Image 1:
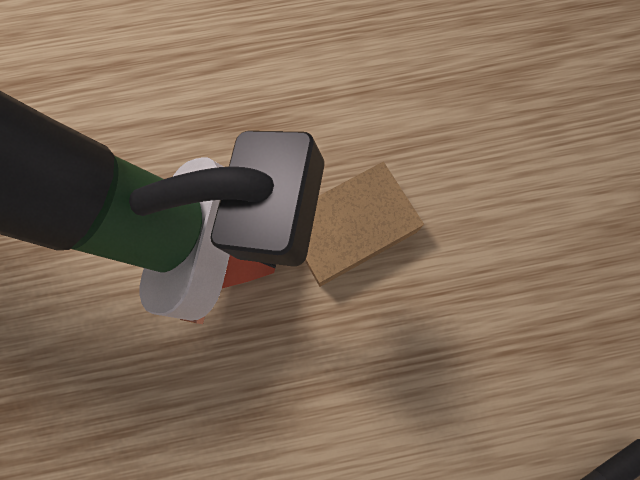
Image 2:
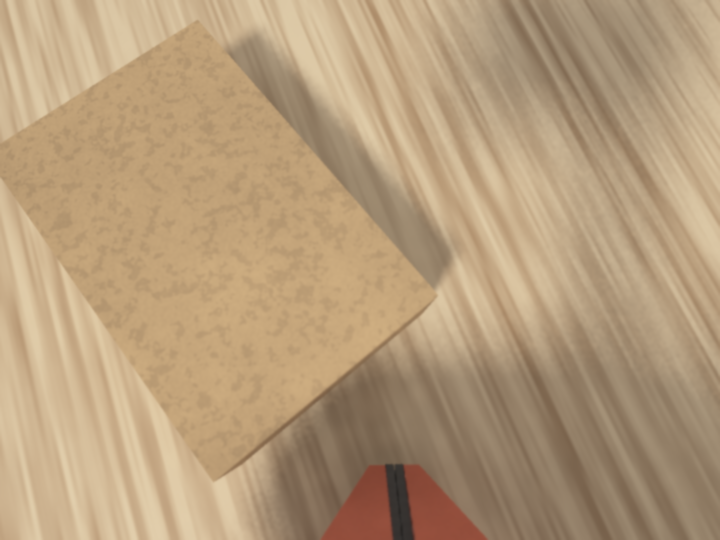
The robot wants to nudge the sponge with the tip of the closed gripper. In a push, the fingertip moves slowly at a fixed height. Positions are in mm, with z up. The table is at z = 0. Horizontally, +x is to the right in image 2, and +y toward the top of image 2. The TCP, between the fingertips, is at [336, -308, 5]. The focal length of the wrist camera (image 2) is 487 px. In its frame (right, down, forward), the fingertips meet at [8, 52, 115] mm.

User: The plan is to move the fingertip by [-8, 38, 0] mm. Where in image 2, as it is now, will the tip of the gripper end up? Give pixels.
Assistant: [358, 329]

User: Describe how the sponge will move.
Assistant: It slides, and turns counterclockwise by about 10° (seen from above).

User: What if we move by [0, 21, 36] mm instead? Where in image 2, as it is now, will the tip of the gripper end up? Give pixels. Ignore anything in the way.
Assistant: [407, 398]

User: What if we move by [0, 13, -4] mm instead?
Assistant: [390, 430]

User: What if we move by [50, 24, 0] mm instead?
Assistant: [591, 384]
